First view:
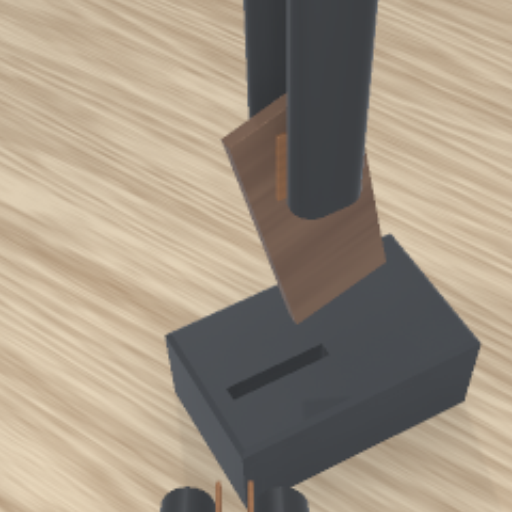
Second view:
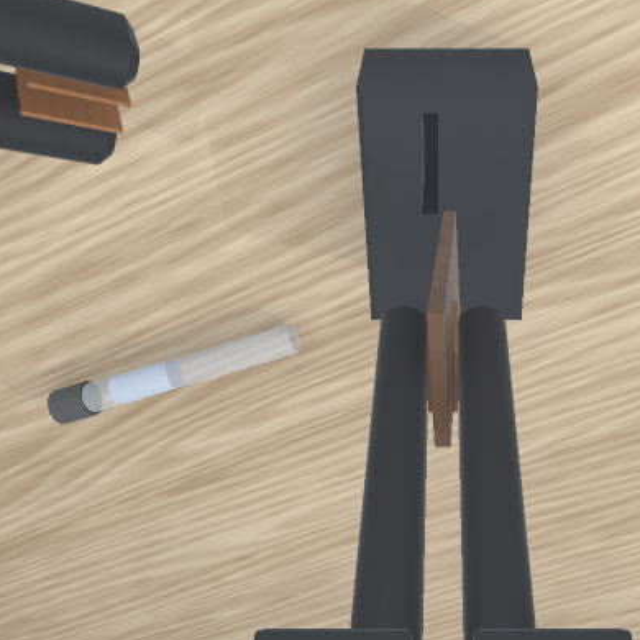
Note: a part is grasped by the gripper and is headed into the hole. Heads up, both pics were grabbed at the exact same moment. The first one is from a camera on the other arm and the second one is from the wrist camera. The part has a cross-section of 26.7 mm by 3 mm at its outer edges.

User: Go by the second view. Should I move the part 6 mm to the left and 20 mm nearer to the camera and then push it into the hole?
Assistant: Not yet. Swing the part's back end 3° to the right and 14° further from the camera, pivoting on its tip. Turn it 3° clockwise, as seen from its back end. Then make that move, and guide it straight in.
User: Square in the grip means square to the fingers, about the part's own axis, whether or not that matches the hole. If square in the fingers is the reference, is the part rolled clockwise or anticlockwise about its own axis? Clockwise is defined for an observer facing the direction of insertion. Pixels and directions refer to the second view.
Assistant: Anticlockwise
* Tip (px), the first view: (338, 289)
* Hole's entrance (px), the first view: (278, 371)
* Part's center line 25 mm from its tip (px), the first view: (321, 232)
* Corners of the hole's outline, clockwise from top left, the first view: (226, 388), (321, 343), (329, 354), (233, 400)
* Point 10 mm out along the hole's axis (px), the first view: (277, 347)
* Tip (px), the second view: (452, 262)
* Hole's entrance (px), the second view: (429, 165)
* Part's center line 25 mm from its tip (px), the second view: (448, 298)
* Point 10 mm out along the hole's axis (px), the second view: (429, 184)
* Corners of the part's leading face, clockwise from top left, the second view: (443, 211), (455, 210), (460, 311), (448, 311)
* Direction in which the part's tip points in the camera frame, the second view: [0.04, -0.39, 0.92]
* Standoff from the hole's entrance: 14 mm
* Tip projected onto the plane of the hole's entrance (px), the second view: (451, 234)
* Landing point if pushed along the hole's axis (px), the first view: (335, 324)
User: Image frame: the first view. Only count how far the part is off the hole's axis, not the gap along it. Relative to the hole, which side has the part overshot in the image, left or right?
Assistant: Right
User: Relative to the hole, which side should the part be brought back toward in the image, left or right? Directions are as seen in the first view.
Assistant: Left
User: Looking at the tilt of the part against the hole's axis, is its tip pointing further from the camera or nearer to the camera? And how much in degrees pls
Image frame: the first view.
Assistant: 10° further
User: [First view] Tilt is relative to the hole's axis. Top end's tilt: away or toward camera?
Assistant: toward
